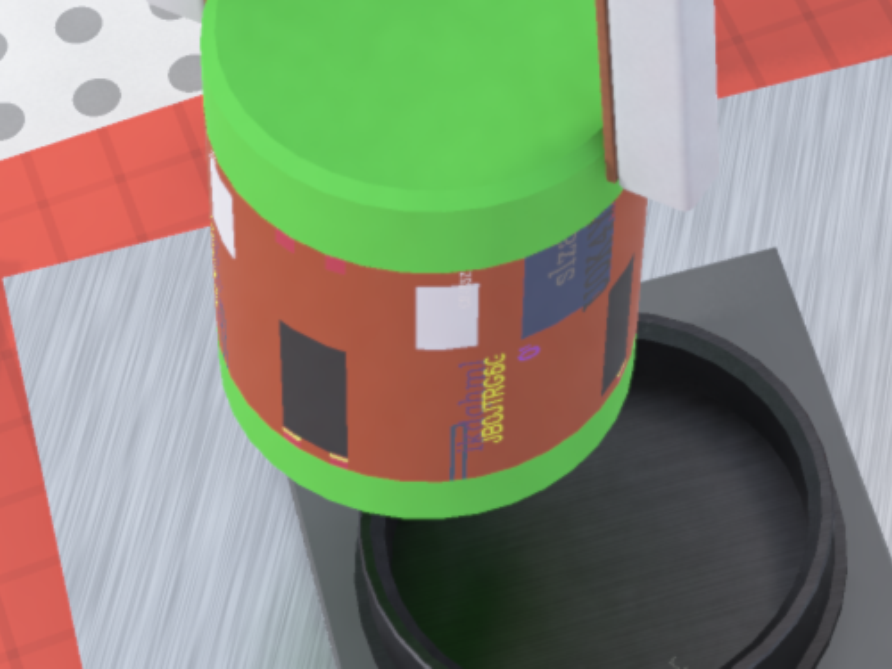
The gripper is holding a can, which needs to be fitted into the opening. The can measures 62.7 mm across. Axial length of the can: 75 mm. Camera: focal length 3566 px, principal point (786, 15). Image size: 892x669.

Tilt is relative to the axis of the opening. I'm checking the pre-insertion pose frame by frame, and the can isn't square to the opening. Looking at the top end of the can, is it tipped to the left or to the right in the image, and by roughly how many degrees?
To the right, about 6°
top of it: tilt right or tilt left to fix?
left
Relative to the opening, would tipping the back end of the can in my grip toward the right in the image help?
No
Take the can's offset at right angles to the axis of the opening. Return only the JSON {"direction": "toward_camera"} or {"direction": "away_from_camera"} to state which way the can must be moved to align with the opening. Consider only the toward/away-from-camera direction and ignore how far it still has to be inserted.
{"direction": "toward_camera"}
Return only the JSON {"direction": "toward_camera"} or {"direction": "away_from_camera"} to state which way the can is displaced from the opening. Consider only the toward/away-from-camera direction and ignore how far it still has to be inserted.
{"direction": "away_from_camera"}
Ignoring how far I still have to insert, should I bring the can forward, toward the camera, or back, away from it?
I should bring it forward.
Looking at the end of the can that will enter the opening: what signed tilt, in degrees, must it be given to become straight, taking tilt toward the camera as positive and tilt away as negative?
-3°
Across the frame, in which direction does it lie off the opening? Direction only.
left
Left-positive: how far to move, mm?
-22.5 mm
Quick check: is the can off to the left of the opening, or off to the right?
It's off to the left.
